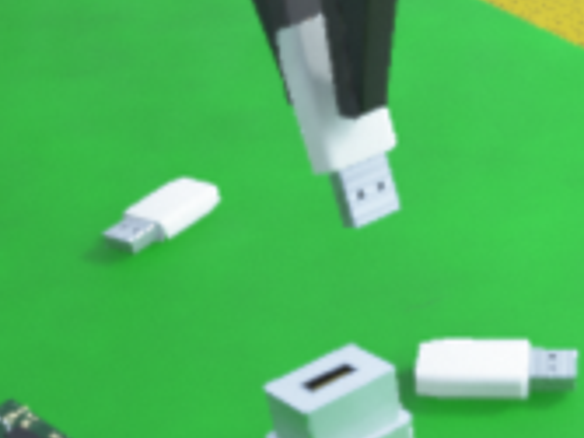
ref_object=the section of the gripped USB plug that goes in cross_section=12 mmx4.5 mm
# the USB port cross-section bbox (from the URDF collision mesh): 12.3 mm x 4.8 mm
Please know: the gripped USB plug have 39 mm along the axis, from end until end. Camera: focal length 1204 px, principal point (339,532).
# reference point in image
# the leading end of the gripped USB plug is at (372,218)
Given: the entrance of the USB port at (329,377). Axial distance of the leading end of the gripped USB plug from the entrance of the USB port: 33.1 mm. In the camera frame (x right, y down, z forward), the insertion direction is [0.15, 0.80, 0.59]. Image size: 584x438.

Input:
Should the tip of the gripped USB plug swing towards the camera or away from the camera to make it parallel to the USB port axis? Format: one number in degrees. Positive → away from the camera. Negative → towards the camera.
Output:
12
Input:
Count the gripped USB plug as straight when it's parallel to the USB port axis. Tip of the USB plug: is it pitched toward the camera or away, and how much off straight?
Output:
Toward, 12°
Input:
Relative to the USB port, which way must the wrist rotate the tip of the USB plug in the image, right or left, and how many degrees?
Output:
Left, 7 degrees
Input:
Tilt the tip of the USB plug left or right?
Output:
Left
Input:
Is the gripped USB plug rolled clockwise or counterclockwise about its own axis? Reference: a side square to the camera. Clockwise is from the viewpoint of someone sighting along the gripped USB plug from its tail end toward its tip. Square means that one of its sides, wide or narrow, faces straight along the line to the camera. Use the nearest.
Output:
Counterclockwise
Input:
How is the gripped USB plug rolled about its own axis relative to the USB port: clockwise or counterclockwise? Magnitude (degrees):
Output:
Can't tell exactly from this view: probably between 21° clockwise and 8° counterclockwise. A closer look or another angle would help.
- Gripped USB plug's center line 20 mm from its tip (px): (344,120)
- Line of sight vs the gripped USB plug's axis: 81°
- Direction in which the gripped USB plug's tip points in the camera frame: [0.29, 0.87, 0.39]
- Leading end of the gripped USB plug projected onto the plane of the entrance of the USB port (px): (392,360)
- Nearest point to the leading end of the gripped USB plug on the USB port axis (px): (303,236)
